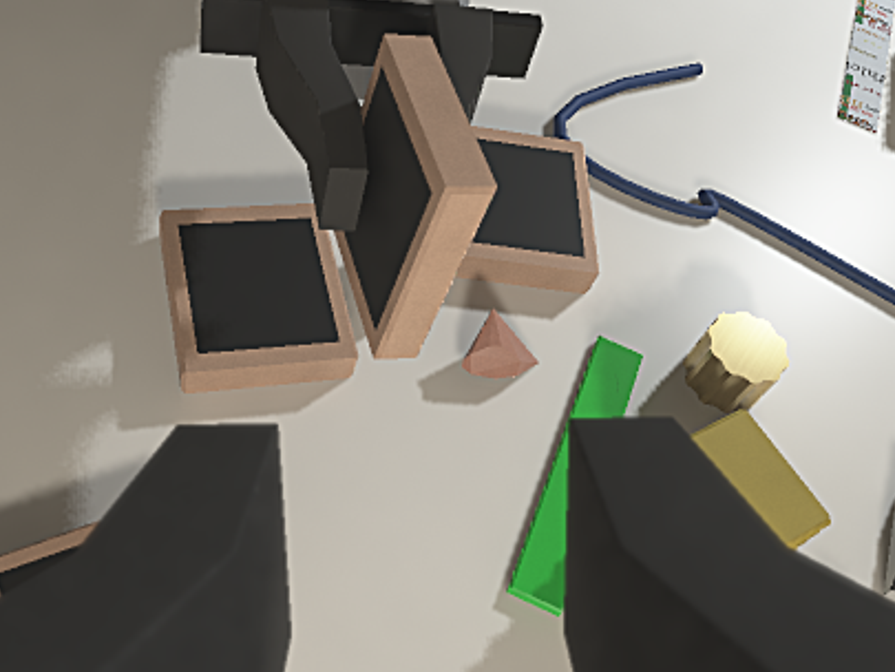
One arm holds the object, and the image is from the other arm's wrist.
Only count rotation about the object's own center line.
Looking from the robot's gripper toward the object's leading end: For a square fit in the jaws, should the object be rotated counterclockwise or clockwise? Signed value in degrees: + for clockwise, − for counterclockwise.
5
